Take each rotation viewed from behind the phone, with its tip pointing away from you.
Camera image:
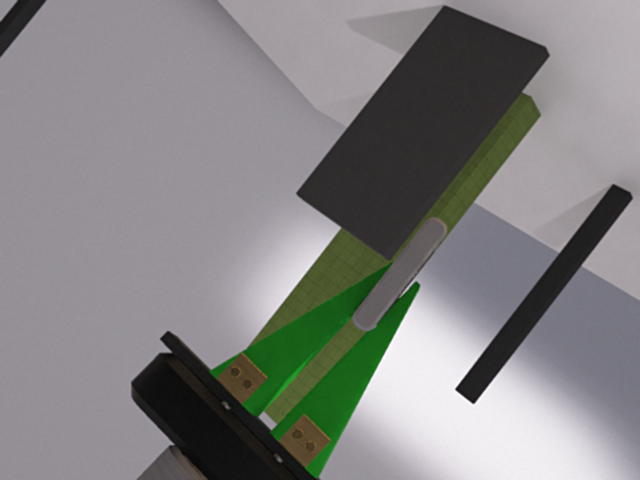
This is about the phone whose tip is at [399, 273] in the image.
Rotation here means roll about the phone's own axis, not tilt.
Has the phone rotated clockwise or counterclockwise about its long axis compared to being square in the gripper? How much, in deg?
5° clockwise
